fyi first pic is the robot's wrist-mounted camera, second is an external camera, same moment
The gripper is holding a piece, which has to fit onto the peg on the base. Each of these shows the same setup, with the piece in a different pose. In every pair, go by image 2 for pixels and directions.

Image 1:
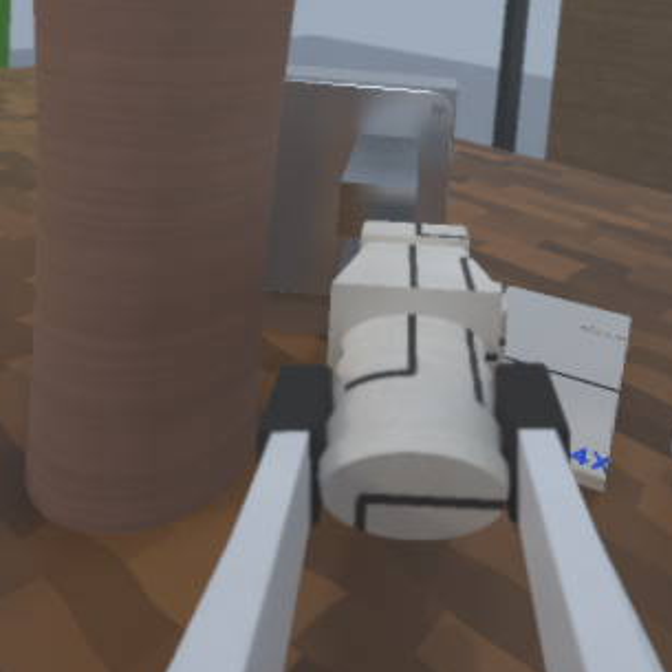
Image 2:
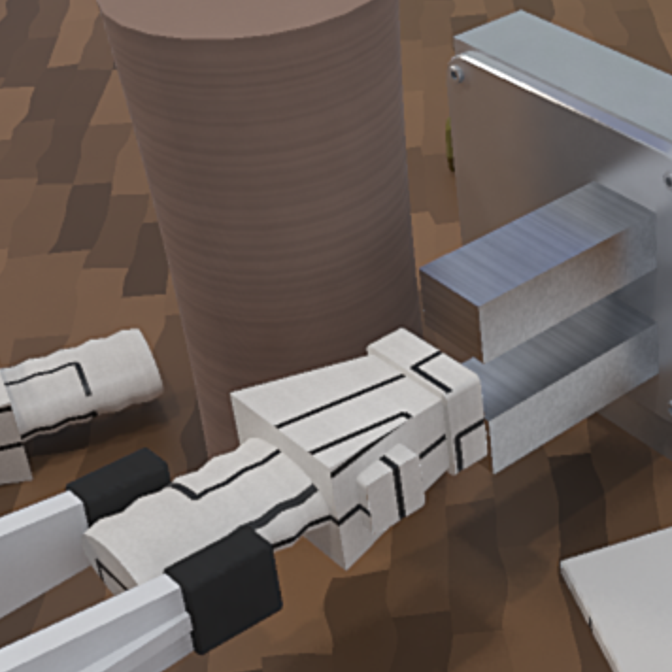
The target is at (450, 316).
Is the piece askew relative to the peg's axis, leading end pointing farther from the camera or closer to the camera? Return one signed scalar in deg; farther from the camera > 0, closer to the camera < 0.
1

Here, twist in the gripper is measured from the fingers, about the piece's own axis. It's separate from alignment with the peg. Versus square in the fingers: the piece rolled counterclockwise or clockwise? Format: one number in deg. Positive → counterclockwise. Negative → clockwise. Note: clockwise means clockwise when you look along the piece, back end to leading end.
-4

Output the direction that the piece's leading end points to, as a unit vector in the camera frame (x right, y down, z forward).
[0.71, -0.37, 0.59]

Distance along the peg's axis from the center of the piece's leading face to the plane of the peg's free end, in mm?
10.5 mm

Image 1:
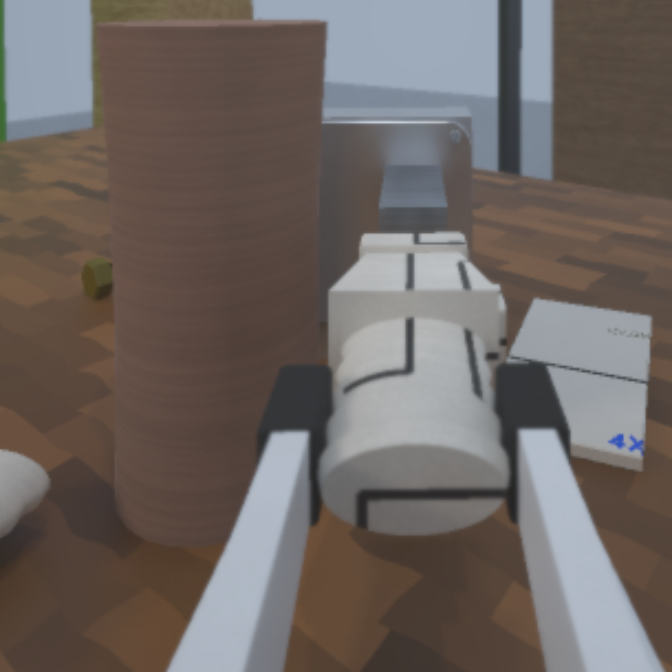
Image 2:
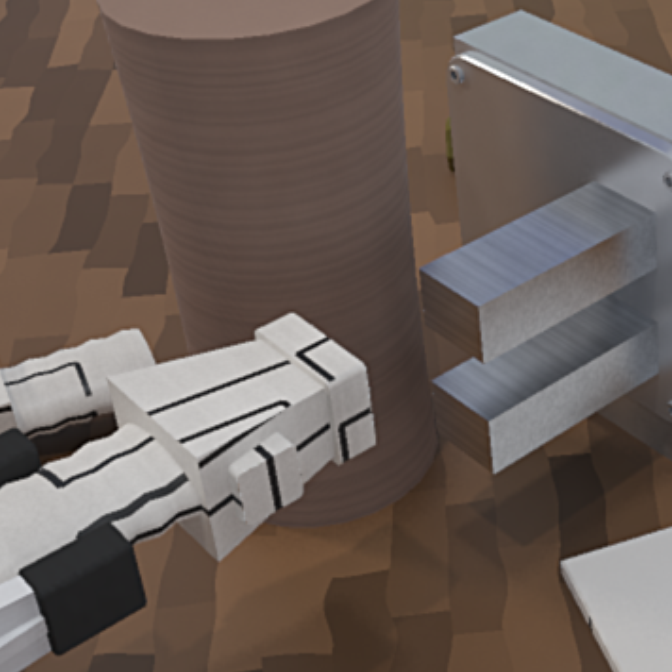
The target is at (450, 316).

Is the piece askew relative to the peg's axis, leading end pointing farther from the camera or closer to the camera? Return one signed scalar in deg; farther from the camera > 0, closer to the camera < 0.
0

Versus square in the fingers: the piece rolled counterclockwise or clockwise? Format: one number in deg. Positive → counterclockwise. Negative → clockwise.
0

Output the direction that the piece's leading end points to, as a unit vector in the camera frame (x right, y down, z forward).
[0.73, -0.37, 0.58]

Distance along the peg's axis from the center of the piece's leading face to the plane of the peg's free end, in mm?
28.9 mm

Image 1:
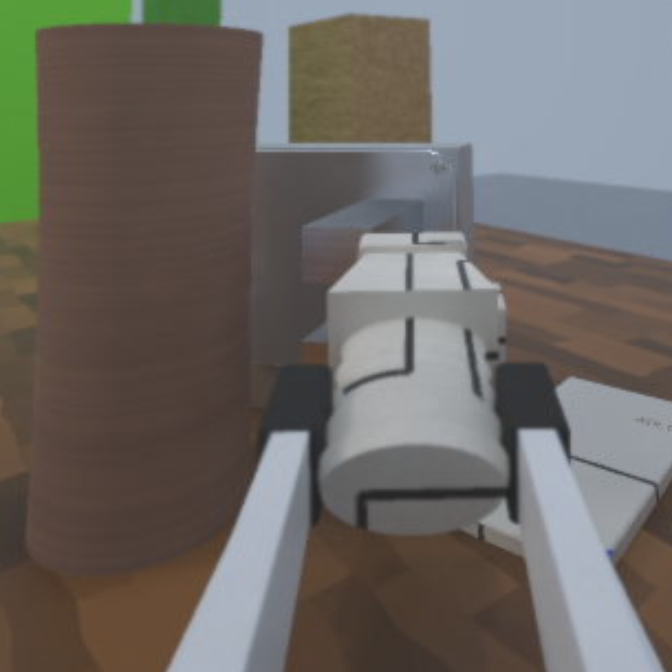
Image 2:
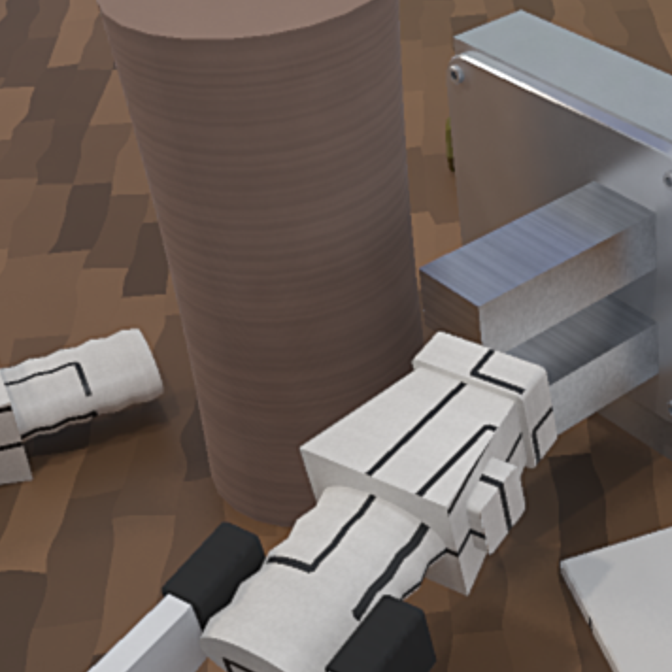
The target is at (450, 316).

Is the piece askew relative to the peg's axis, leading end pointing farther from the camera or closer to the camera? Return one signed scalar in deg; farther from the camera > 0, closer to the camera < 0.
7

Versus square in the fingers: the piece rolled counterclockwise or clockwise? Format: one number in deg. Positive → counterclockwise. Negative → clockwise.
1

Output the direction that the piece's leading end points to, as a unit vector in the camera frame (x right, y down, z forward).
[0.49, -0.57, 0.65]

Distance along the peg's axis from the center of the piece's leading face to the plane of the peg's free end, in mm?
6.7 mm

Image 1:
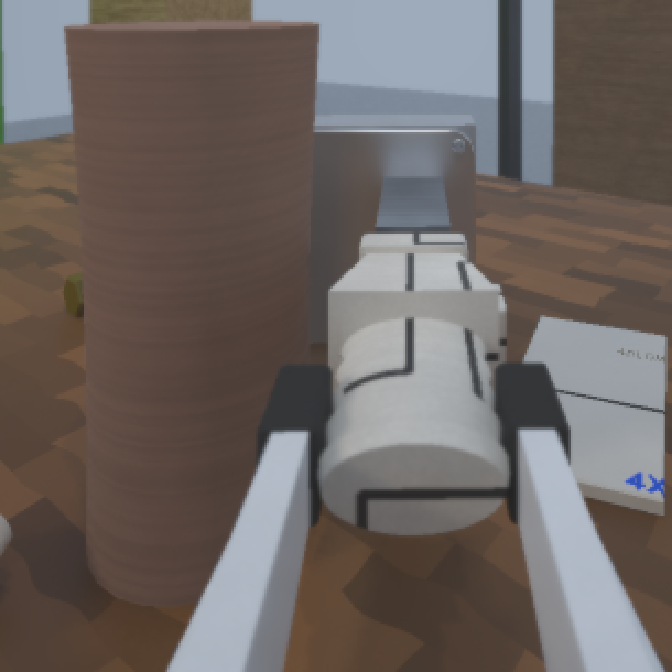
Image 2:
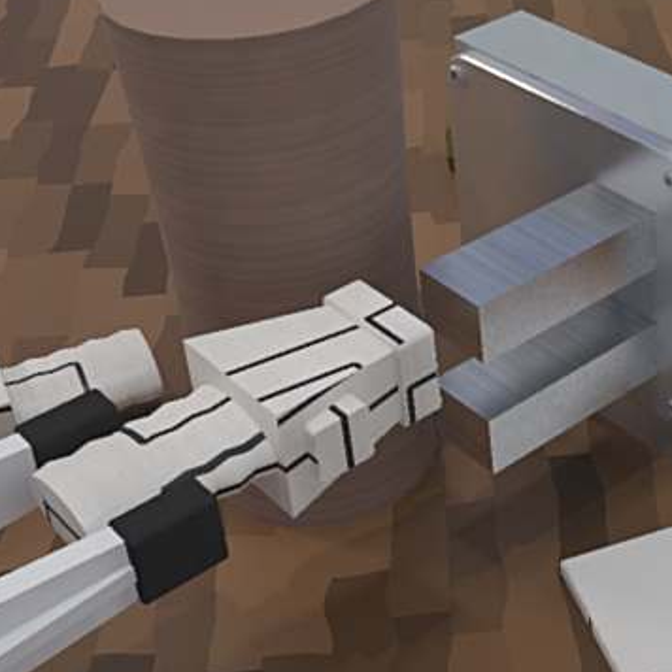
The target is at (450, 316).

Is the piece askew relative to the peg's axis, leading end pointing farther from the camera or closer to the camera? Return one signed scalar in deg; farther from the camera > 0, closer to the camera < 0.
0

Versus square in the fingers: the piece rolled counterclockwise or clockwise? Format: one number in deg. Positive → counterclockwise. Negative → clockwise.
0

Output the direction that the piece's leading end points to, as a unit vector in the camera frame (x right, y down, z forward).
[0.73, -0.37, 0.58]

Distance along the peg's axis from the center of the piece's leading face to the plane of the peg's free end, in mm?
13.1 mm
